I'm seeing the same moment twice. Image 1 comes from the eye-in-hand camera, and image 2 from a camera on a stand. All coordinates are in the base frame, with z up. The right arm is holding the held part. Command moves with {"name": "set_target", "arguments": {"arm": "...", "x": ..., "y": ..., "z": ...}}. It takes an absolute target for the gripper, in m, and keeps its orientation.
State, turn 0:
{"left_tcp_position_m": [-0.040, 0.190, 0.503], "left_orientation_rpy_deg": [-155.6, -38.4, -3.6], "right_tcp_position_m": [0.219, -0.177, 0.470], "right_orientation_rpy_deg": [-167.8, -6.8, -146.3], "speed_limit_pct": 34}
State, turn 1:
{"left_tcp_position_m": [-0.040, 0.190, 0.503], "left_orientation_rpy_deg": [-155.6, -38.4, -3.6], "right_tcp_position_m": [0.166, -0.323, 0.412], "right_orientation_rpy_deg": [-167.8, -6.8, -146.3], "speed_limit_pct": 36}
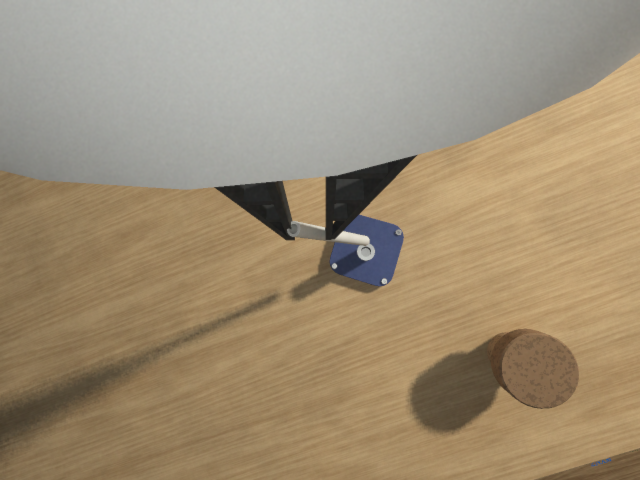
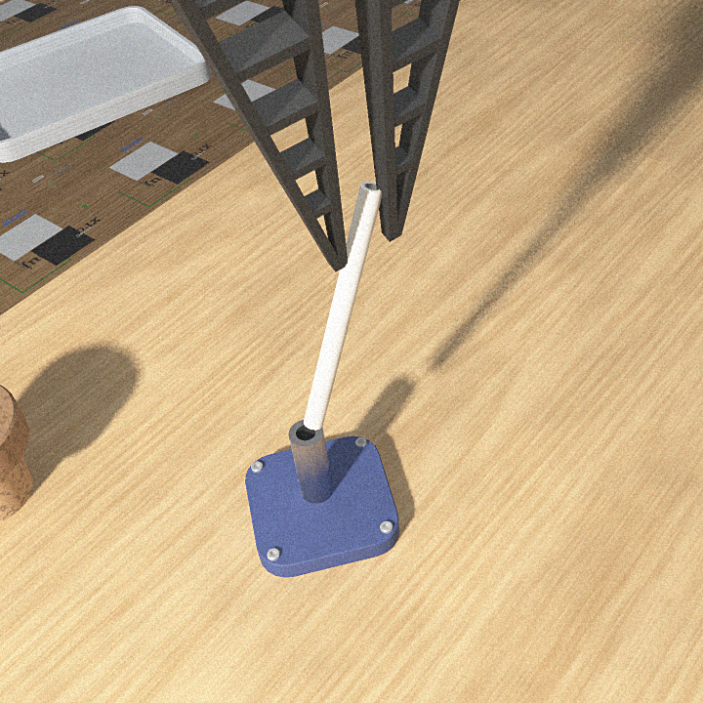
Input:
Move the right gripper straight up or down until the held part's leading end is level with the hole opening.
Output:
{"name": "set_target", "arguments": {"arm": "right", "x": 0.166, "y": -0.323, "z": 0.401}}
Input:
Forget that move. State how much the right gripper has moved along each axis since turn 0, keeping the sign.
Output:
[-0.053, -0.146, -0.058]
